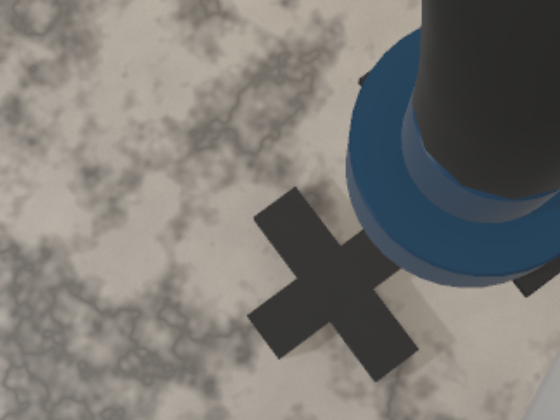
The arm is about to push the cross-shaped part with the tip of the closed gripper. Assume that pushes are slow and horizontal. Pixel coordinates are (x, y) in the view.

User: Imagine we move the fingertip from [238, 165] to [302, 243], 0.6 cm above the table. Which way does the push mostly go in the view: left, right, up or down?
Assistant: down

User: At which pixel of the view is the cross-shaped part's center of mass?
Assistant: [335, 284]

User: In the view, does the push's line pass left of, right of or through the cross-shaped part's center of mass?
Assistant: Through it

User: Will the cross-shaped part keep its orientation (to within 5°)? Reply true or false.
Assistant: true
